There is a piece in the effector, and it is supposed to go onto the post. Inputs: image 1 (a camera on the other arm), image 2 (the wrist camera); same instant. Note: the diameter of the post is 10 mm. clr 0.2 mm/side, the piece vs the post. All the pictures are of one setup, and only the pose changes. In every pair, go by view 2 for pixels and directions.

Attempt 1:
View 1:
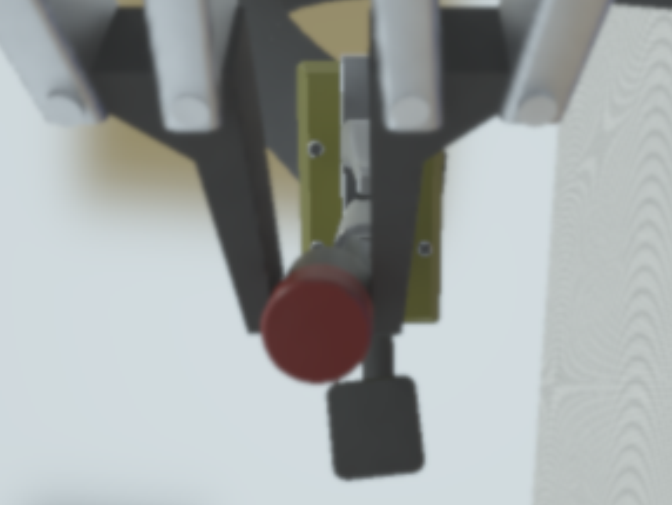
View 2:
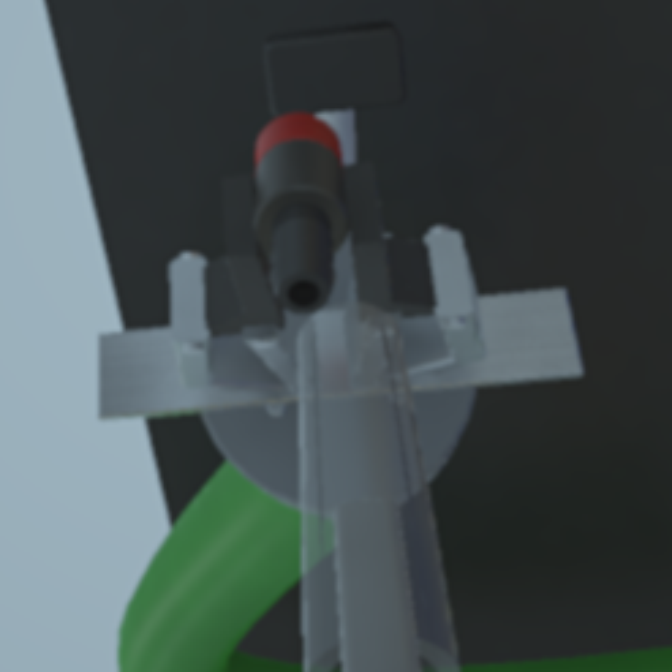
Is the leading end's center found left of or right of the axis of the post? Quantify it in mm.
6.1 mm right

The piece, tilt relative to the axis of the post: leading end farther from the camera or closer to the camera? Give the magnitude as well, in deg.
0 degrees

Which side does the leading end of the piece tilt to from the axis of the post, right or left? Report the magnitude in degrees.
0 degrees
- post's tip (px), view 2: [303, 293]
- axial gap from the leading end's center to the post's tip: 11.3 mm

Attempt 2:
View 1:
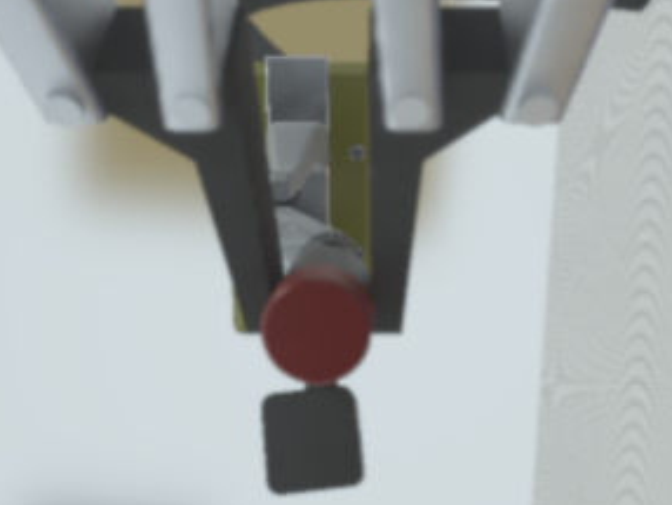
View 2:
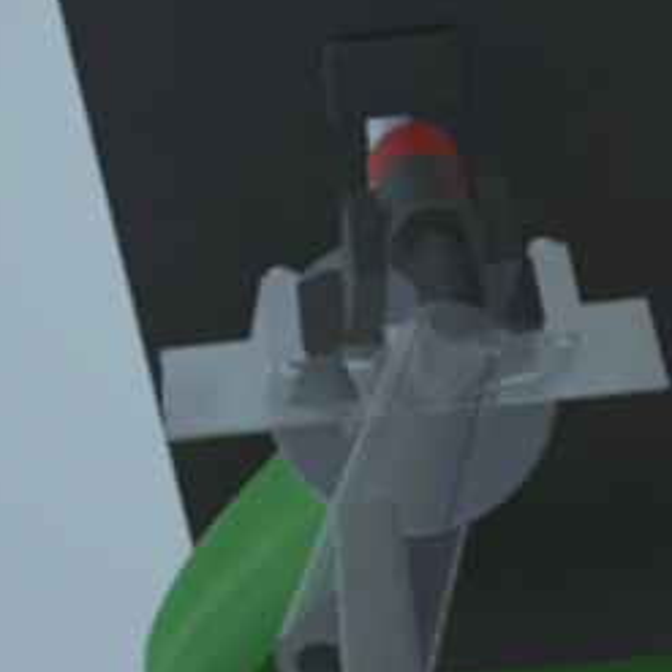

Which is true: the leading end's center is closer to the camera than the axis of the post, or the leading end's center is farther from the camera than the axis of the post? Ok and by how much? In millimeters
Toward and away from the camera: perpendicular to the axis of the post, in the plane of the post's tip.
0.5 mm closer

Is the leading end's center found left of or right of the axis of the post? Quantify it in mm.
1.4 mm left

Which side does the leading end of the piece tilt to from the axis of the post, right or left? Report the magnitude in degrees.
22 degrees right
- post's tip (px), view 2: [458, 319]
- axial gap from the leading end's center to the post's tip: 4.9 mm

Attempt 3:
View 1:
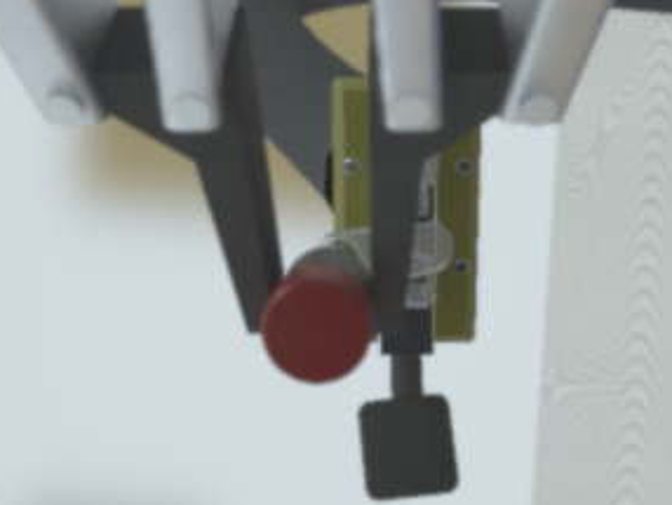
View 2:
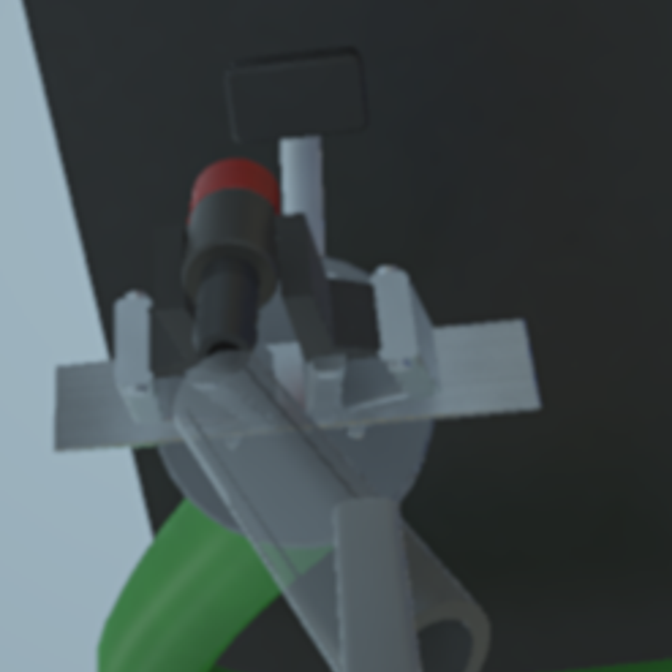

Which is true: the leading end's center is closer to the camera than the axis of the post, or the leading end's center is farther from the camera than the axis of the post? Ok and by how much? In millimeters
1.4 mm closer

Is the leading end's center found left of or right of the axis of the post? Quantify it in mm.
0.2 mm right

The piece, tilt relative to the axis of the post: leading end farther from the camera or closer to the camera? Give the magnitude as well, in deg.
11 degrees farther

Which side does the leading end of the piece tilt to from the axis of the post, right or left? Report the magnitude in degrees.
26 degrees left
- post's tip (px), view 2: [224, 354]
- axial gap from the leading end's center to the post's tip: 10.5 mm
